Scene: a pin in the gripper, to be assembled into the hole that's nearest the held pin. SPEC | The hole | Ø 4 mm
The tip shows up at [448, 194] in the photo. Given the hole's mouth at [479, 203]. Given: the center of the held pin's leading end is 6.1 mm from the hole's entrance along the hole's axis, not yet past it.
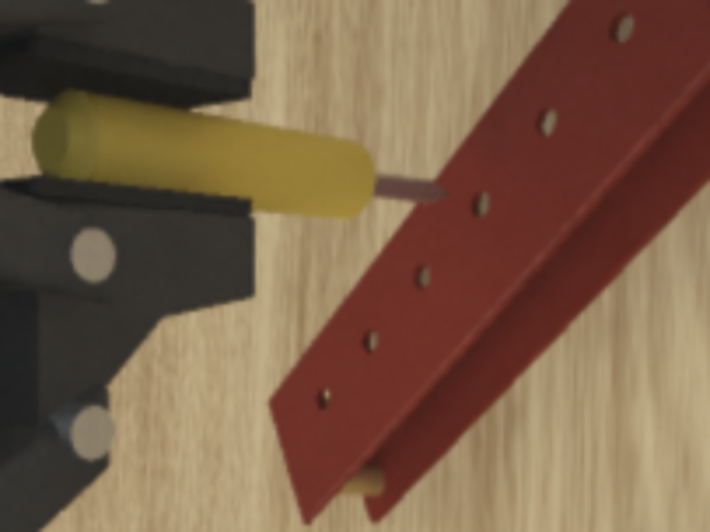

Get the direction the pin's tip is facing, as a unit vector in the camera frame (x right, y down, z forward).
[0.63, 0.00, 0.77]
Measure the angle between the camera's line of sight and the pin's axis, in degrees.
36
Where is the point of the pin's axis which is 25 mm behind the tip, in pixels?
[330, 177]
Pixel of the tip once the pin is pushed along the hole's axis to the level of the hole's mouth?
[482, 200]
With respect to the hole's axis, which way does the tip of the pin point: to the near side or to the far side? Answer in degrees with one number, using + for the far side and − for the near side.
17
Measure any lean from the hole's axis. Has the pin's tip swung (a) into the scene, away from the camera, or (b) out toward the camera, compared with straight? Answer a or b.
a
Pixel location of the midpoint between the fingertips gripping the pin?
[192, 157]
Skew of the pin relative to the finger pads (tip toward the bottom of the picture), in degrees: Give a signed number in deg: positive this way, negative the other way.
0
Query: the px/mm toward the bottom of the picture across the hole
7.1
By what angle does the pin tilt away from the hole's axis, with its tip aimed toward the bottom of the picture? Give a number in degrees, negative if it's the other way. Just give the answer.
-1
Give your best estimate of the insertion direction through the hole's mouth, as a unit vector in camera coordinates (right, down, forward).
[0.83, 0.08, 0.55]
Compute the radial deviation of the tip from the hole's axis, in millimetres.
1
